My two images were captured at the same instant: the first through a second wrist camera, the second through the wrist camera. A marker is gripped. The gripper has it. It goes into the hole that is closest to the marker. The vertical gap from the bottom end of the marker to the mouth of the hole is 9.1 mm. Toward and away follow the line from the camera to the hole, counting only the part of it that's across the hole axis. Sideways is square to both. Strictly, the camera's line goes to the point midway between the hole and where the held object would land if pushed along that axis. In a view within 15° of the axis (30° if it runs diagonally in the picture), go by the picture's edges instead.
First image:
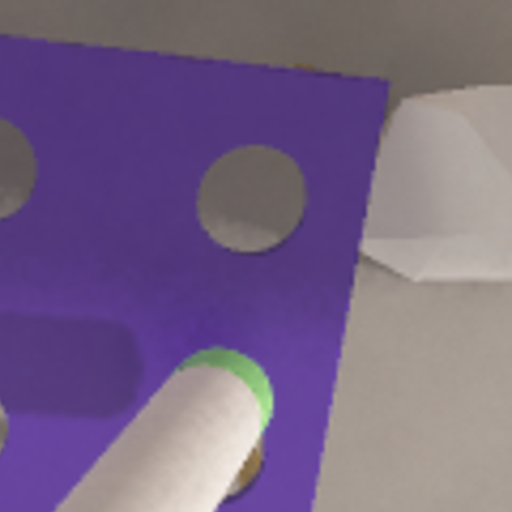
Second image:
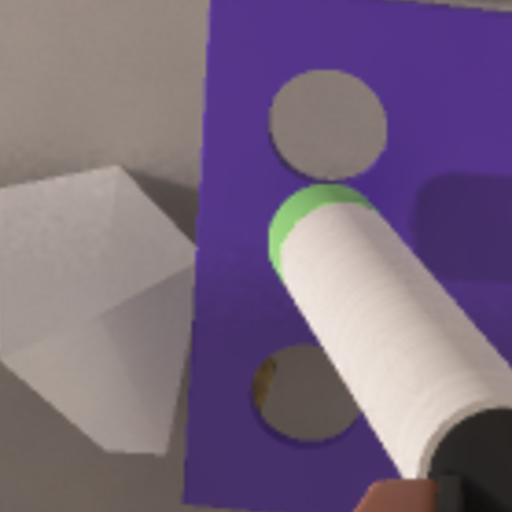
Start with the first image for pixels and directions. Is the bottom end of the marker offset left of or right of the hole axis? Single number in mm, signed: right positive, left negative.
3.9
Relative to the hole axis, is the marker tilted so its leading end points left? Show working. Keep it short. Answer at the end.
Leading end at [221, 397]
30 mm back along its center line: [172, 464]
If it were straight, that would be at [245, 468]
The difference has a component of 68.0 px left
At about 7.7 px/mm, that's 68.0 / 7.7 = 8.8 mm
Its rear end leans asin(8.8 / 30) = 17° that way, so its leading end points right
So: No
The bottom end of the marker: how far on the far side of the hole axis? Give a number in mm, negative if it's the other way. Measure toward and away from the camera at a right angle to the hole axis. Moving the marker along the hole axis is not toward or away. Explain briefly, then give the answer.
The first image: leading end at [221, 397], hole at [212, 457]
The second image: leading end at [323, 237], hole at [327, 128]
Let g be the gap along the axis, d the offset away from the first image's camera, and s the offset to the right in the first image
s ≈ 3.9 mm
In the first image it looks -8.1 mm out along the axis: 0.35 g + 0.93 d - 0.02 s = -8.1
In the second image it looks 13.7 mm out along the axis: 0.27 g - 0.73 d + 0.63 s = 13.7
Solving: g = 9.1 mm, d = -12.0 mm
So: -12.0
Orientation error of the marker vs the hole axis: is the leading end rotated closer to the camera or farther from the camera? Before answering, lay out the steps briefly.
Leading end at [221, 397]
30 mm back along its center line: [172, 464]
If it were straight, that would be at [245, 468]
The difference has a component of 20.7 px closer to the camera
At about 7.16 px/mm, that's 20.7 / 7.16 = 2.9 mm
Its rear end leans asin(2.9 / 30) = 6° that way, so its leading end points farther from the camera
So: Farther
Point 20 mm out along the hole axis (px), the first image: [226, 504]
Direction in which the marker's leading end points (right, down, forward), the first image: [0.31, -0.33, 0.89]
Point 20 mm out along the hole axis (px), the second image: [311, 168]
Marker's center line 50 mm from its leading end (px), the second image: [421, 371]
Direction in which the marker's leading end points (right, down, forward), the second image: [-0.31, -0.33, 0.89]
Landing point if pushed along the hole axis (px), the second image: [330, 217]
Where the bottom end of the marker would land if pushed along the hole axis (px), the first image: [215, 378]
